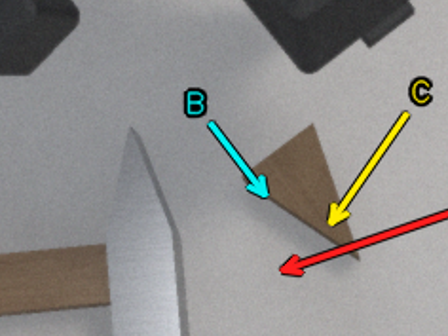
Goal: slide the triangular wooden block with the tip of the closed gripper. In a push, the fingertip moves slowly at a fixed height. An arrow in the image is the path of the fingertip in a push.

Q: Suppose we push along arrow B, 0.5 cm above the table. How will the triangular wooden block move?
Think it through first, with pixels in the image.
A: The push goes from (211, 124) to (264, 194).
In the image, it goes mostly down.
The center of mass is at (305, 188).
The push's line passes left of the center of mass.
Pushing down, left of the center of mass, turns it counterclockwise.
Answer: It slides, and turns counterclockwise by about 30° (seen from above).
